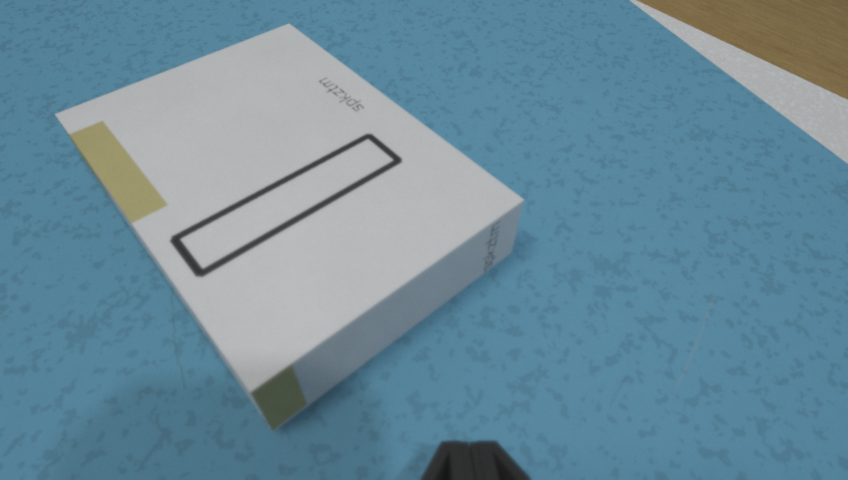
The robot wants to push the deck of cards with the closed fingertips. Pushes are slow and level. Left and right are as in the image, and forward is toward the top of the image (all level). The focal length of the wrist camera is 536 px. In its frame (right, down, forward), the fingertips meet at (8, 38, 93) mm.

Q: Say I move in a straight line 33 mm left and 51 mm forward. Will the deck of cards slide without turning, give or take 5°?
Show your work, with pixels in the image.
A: The push goes from (468, 458) to (314, 229).
In the image, it goes mostly up.
The center of mass is at (282, 183).
The push's line passes through the center of mass.
Pushing up, through the center of mass, slides it with almost no turn.
Answer: Yes

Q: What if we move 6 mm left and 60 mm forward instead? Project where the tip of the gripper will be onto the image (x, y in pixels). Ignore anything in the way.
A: (431, 203)
